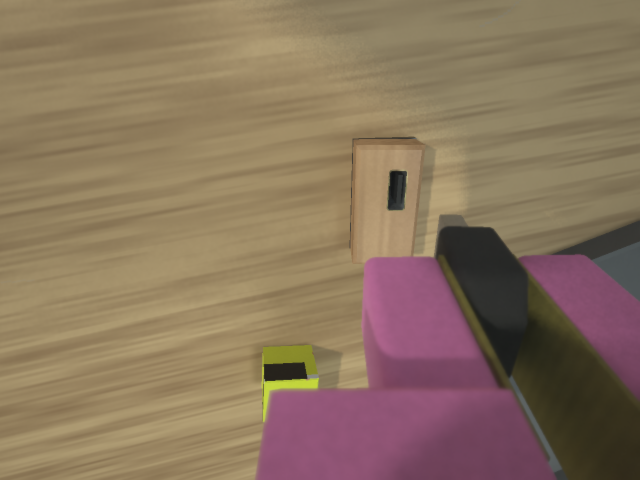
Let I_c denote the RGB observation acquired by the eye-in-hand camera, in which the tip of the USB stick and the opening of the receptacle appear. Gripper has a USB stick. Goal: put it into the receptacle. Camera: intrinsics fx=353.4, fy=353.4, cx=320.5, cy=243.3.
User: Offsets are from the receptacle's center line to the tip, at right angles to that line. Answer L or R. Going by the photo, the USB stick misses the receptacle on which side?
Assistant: R

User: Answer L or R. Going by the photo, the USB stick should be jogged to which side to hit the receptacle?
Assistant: L

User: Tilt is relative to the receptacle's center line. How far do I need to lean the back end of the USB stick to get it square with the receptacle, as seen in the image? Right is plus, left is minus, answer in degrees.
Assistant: 5°

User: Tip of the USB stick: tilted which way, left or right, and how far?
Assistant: 5° to the right

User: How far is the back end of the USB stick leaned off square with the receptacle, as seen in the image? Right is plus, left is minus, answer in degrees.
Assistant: -5°

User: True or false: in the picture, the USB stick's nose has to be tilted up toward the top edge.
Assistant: False

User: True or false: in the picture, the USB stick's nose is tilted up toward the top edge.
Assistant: True

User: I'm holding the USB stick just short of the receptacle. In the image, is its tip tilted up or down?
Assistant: Up
